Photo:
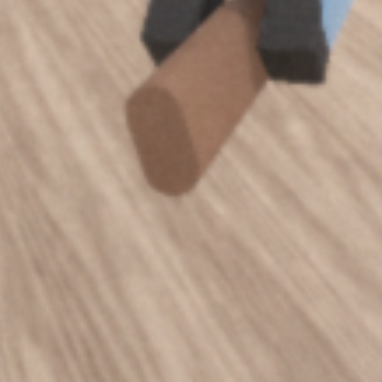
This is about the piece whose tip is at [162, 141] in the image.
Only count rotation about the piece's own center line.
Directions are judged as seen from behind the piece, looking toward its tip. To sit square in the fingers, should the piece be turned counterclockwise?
Yes
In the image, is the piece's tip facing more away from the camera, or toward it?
Toward
